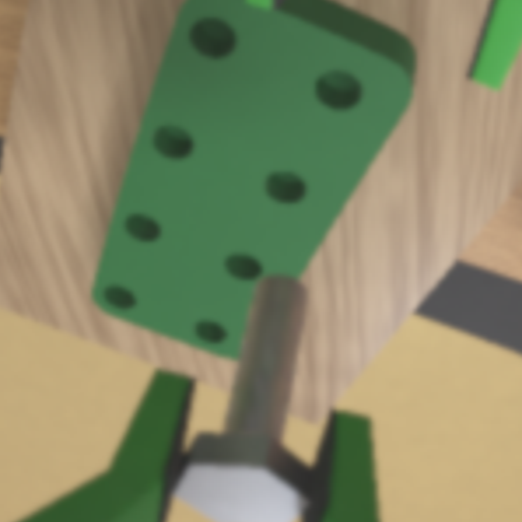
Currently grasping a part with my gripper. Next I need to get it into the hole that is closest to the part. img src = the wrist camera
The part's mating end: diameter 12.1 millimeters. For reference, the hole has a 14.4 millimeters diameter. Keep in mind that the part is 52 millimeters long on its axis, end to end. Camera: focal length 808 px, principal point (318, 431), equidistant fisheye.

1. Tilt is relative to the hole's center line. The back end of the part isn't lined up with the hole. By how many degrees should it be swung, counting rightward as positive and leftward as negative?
-2°
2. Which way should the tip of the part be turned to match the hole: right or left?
Right
